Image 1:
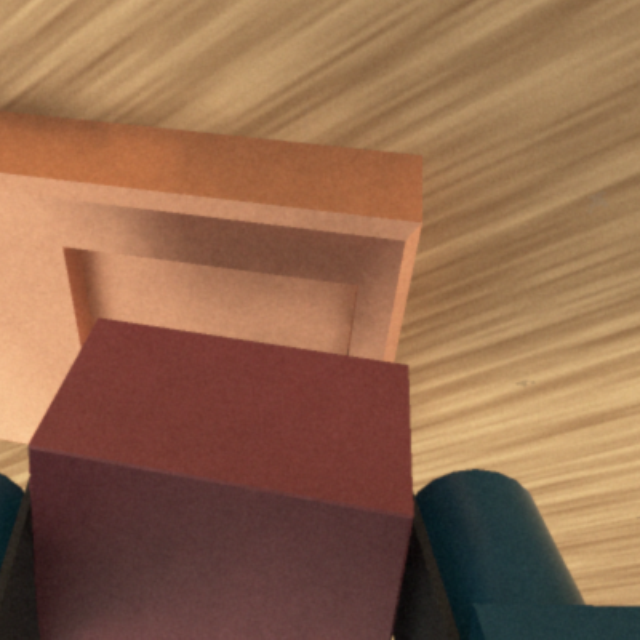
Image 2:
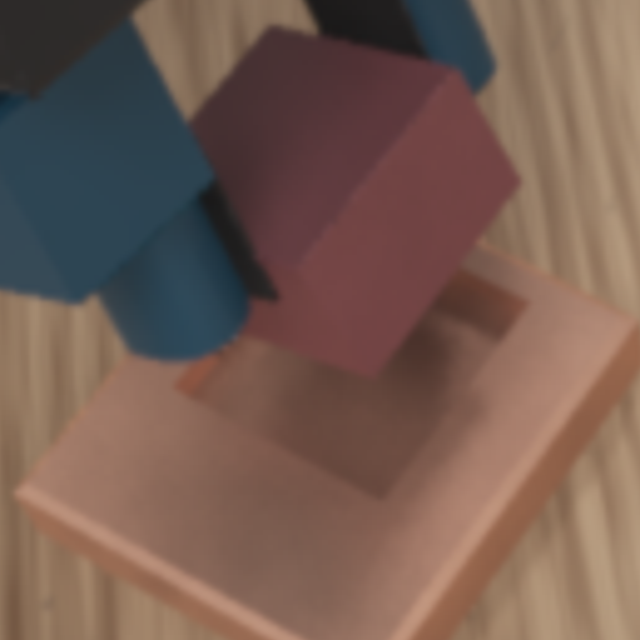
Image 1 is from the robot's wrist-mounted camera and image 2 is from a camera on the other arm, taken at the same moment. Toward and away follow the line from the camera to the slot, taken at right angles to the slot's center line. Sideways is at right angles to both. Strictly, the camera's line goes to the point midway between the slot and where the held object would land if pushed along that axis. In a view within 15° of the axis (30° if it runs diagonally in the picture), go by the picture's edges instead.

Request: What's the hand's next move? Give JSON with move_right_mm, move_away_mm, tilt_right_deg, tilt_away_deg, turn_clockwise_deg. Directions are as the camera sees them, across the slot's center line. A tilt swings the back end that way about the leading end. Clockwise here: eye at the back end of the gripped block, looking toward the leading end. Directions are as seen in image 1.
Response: {"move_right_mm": -6.1, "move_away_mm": 1.1, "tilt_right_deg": 3, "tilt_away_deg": 18, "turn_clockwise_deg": 0}
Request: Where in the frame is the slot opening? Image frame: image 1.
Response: (208, 356)
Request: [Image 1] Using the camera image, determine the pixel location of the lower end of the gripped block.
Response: (239, 461)
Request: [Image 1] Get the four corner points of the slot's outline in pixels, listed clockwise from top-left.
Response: (62, 246), (358, 285), (334, 452), (92, 411)
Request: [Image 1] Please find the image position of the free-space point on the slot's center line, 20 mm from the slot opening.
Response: (175, 505)
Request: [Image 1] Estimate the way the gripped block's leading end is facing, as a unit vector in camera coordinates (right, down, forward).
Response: [0.21, -0.37, 0.90]
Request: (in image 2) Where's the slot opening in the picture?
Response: (352, 344)
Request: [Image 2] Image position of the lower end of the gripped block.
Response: (357, 251)
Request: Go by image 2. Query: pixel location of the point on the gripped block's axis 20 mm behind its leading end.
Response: (286, 145)
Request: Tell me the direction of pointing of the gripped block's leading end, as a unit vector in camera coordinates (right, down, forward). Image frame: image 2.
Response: [0.33, 0.60, 0.73]
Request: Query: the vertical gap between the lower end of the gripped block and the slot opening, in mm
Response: 14 mm
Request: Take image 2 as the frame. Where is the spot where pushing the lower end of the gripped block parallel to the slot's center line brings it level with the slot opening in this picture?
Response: (376, 308)
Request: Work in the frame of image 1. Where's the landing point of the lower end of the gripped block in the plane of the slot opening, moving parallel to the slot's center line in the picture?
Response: (257, 362)
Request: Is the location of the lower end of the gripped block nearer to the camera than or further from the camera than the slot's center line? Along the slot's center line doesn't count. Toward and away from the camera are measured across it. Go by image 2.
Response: Further
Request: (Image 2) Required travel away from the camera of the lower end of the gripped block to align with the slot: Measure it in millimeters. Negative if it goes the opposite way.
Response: -4
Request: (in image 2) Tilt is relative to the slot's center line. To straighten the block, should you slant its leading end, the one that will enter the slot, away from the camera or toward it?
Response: away
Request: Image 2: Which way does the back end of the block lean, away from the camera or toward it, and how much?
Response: Away from the camera, 14 degrees.
